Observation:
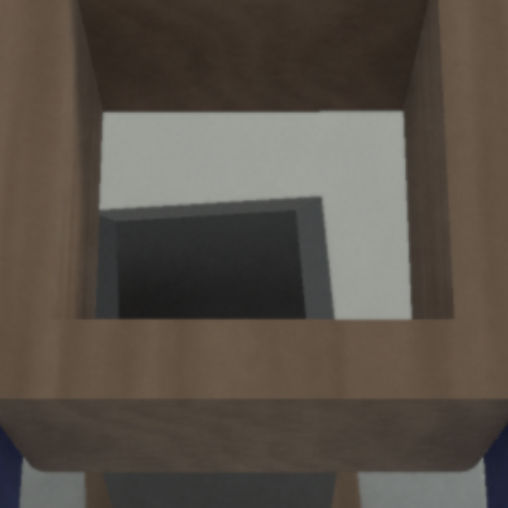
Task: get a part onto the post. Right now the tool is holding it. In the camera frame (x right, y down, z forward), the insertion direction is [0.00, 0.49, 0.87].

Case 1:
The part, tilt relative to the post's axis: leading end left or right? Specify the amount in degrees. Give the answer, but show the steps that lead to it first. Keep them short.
Leading end at (253, 254)
10 mm back along its center line: (253, 193)
If it were straight, that would be at (253, 170)
The difference has a component of 1.0 px left
At about 19.4 px/mm, that's 1.0 / 19.4 = 0.1 mm
Its upper end leans asin(0.1 / 10) = 1° that way, so its leading end points right
Answer: right, 1°

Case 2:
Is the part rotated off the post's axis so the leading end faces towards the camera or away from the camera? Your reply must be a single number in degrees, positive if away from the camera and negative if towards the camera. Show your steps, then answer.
Leading end at (253, 254)
10 mm back along its center line: (253, 193)
If it were straight, that would be at (253, 170)
The difference has a component of 22.4 px towards the camera
At about 17.04 px/mm, that's 22.4 / 17.04 = 1.3 mm
Its upper end leans asin(1.3 / 10) = 7° that way, so its leading end points away from the camera
Answer: 7

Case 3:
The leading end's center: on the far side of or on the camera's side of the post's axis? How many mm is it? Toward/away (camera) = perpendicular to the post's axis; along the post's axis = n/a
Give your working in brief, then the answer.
Leading end at (253, 254), post at (211, 297)
Gap along the axis ≈ 10.6 mm
Pushed straight on, it lands at (253, 327)
Its miss has a component of 30.7 px towards the camera
Scale that way ≈ 14.4 px/mm
Offset = 30.7 / 14.4 = 2.1 mm
Answer: camera's side, 2.1 mm

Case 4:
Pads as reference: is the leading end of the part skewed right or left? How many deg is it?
0°

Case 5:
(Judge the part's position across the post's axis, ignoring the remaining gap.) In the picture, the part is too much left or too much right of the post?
Too much right

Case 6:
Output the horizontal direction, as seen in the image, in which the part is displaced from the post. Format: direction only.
right

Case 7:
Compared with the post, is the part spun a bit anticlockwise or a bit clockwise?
clockwise

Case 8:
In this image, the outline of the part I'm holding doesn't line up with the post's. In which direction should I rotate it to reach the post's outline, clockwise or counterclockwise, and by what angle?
Counterclockwise, 4°.

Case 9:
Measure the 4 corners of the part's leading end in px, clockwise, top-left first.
(46, 58), (460, 57), (483, 473), (23, 473)

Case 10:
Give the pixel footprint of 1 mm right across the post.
15.6

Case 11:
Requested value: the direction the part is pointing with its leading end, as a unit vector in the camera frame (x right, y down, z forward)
[0.00, 0.37, 0.93]

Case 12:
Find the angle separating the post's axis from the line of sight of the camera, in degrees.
24°
